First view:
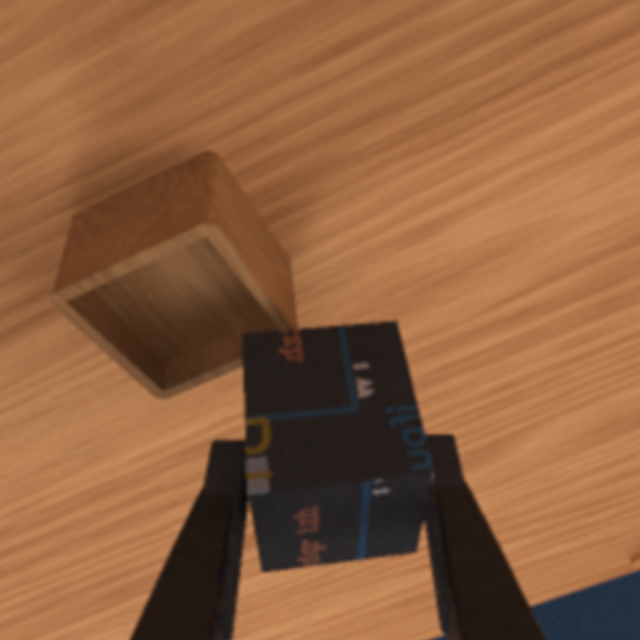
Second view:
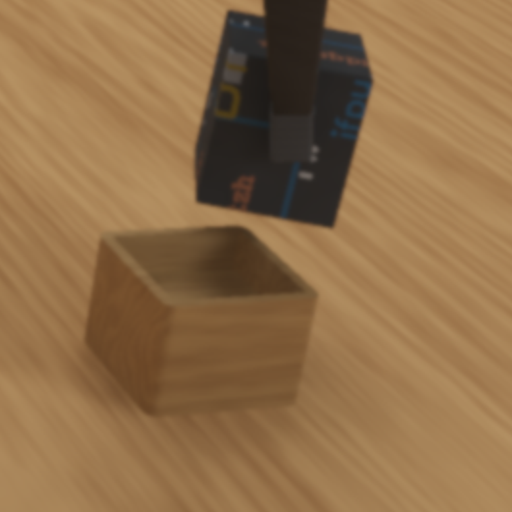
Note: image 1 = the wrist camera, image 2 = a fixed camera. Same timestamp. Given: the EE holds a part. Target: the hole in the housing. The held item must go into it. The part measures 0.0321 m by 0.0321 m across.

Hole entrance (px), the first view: [182, 321]
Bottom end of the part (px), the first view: [321, 374]
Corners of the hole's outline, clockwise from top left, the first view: [65, 301], [206, 236], [287, 338], [162, 391]
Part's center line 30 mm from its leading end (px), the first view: [337, 493]
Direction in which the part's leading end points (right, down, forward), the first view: [-0.16, -0.73, 0.66]
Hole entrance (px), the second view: [207, 263]
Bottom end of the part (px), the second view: [261, 190]
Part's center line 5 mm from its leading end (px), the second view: [266, 171]
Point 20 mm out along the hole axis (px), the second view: [222, 182]
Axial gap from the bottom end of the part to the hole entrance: 8 mm
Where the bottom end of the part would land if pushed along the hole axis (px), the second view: [255, 221]
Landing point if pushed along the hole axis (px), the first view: [317, 348]

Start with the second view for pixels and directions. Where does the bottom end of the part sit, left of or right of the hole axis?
Right

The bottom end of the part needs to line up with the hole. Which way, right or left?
Left

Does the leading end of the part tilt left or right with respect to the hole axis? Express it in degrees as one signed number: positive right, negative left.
-3

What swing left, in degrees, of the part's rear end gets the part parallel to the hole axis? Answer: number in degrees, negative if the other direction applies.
3

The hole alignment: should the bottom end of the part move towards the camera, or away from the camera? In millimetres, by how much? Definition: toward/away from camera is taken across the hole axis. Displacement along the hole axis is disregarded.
Towards, 30 mm

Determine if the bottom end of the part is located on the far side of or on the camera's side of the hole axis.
Far side

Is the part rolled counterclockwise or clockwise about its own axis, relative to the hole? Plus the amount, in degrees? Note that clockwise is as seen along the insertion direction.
Clockwise, 25°

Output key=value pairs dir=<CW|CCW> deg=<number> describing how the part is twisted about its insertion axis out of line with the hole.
dir=CW deg=25

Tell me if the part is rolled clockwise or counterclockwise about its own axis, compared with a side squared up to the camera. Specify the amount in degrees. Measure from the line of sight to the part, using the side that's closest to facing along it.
Counterclockwise, 7°
